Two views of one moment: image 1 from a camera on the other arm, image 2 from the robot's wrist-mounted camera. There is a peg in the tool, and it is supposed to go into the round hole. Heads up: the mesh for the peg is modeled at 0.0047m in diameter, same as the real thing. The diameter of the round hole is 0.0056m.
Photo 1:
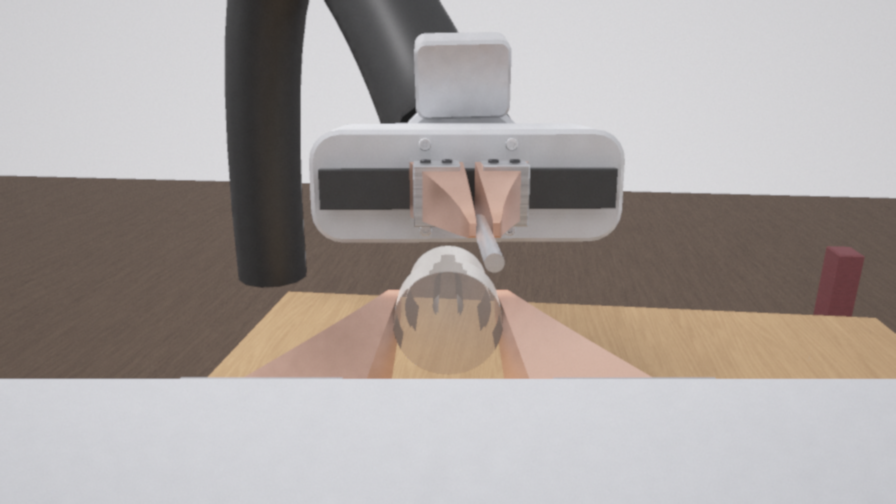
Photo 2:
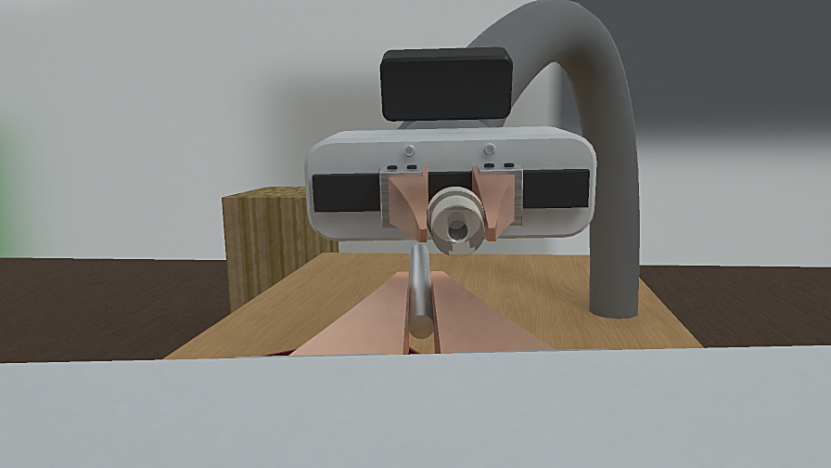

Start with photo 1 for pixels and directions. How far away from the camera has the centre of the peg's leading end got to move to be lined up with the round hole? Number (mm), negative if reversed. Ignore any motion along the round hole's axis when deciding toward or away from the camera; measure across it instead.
-2.4
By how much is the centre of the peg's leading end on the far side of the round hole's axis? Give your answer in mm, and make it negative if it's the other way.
+2.4
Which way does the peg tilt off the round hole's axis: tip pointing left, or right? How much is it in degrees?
Right, 2 degrees
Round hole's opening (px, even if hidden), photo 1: (448, 282)
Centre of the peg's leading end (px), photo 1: (494, 262)
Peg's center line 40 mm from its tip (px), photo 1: (481, 227)
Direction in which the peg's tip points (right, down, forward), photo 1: [0.03, 0.24, -0.97]
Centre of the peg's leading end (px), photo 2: (419, 252)
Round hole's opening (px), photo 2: (458, 231)
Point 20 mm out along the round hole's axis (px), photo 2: (461, 249)
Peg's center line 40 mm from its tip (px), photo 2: (420, 308)
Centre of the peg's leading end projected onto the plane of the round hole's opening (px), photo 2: (420, 235)
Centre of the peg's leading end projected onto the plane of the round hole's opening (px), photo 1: (500, 286)
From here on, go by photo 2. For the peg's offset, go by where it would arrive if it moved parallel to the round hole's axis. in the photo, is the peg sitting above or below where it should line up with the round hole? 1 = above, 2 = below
2
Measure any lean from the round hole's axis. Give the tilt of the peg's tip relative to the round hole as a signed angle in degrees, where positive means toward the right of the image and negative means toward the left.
-2°
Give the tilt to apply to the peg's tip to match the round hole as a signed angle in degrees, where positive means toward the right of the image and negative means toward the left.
+2°
